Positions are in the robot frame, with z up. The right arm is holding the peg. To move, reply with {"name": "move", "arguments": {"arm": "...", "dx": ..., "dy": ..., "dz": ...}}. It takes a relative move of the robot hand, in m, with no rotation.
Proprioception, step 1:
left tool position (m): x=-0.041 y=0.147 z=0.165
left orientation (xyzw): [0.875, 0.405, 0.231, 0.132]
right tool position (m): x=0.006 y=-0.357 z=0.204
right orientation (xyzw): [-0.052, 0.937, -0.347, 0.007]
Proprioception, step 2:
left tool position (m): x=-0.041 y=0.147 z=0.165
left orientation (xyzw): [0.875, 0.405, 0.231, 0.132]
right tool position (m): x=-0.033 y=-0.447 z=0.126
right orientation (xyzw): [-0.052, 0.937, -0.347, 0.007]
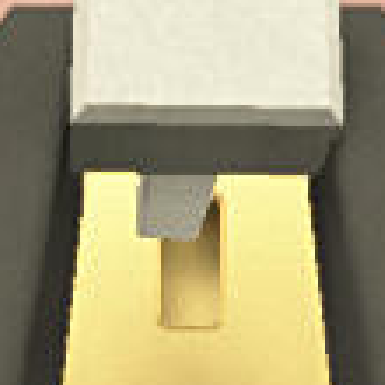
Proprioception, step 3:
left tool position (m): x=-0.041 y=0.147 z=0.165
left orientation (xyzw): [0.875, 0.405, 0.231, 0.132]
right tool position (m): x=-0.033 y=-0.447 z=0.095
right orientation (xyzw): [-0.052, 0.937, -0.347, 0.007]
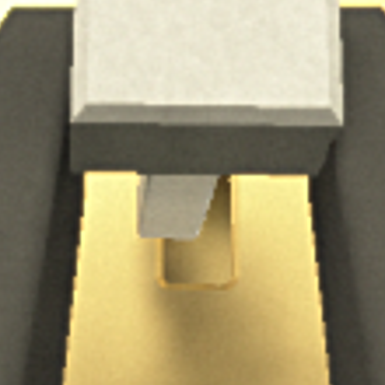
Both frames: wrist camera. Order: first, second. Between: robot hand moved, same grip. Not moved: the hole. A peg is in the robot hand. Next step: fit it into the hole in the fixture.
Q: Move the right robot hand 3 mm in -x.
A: {"name": "move", "arguments": {"arm": "right", "dx": -0.003, "dy": 0.000, "dz": 0.000}}
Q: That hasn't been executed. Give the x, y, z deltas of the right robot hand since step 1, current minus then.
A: x=-0.039 y=-0.090 z=-0.109
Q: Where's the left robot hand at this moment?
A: x=-0.041 y=0.147 z=0.165
